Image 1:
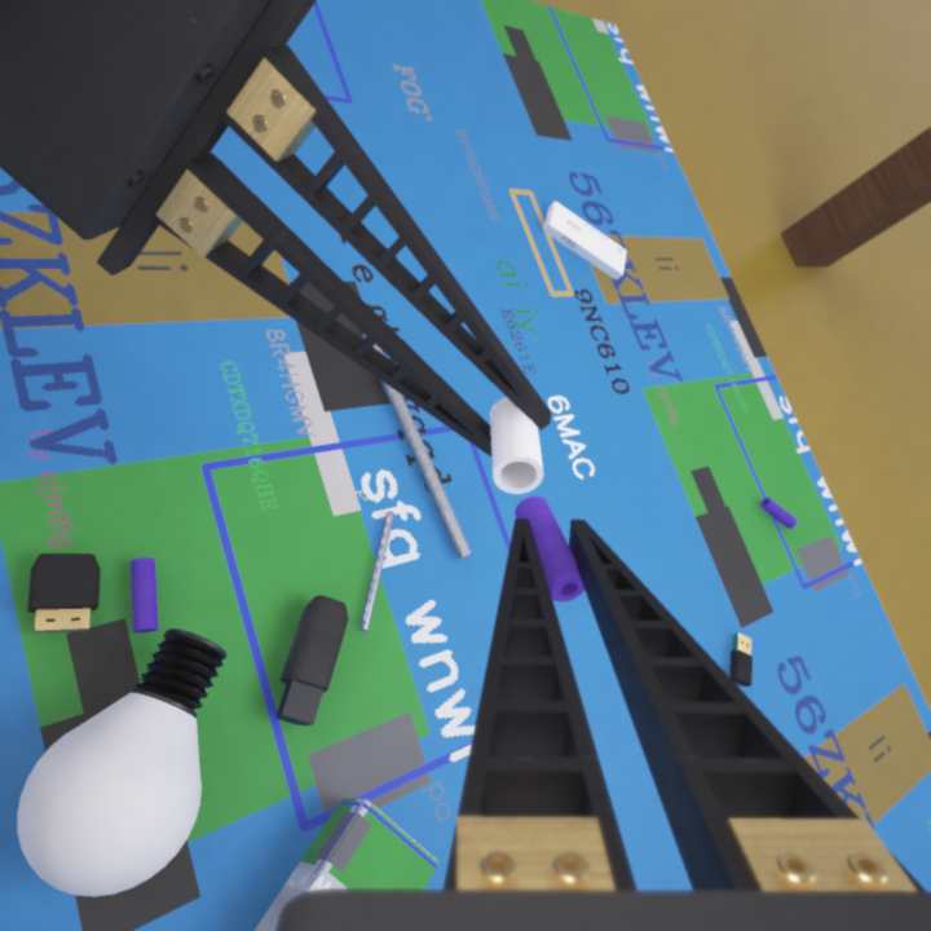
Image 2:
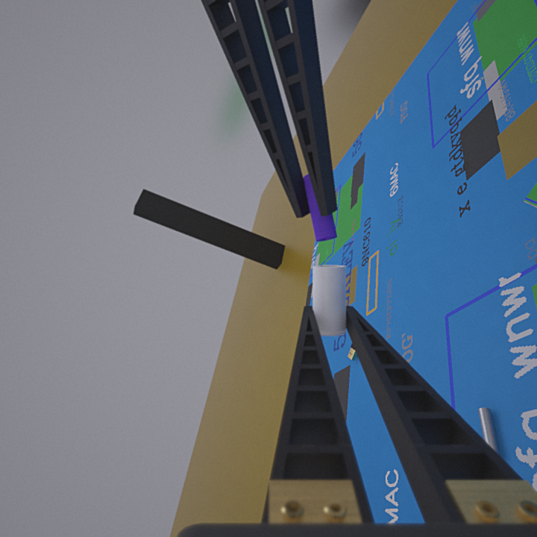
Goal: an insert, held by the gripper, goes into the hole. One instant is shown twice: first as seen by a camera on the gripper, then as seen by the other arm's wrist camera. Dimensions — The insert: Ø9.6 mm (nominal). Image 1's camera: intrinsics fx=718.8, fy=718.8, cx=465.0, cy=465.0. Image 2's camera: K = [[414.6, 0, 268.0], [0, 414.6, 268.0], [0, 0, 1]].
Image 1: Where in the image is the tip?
[531, 508]
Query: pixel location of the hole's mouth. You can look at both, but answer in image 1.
[518, 475]
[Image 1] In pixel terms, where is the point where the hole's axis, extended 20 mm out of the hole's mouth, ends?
[522, 525]
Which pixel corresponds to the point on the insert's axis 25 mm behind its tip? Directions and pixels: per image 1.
[562, 575]
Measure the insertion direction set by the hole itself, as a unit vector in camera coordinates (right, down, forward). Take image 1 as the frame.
[-0.01, -0.65, 0.76]
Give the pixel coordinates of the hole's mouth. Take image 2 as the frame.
[329, 266]
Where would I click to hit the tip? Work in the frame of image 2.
[326, 239]
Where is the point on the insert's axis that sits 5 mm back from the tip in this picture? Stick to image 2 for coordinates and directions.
[324, 228]
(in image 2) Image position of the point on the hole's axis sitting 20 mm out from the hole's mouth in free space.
[329, 220]
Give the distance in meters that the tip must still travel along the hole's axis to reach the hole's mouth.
0.0118 m
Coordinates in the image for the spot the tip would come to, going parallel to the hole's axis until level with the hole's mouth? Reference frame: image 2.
[326, 265]
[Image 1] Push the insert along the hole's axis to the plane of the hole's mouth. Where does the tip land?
[528, 480]
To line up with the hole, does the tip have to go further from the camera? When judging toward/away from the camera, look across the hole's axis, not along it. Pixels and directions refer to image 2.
no
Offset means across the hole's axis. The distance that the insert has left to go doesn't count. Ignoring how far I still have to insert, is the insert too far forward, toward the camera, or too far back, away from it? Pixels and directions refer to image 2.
It's too far back.
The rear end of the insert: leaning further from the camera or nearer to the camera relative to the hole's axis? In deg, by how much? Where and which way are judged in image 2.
further, 8°
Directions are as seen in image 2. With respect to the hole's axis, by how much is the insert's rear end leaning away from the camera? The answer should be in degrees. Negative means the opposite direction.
+8
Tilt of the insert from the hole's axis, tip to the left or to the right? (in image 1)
left
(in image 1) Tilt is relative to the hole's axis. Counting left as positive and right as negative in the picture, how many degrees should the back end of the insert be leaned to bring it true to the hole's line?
14°
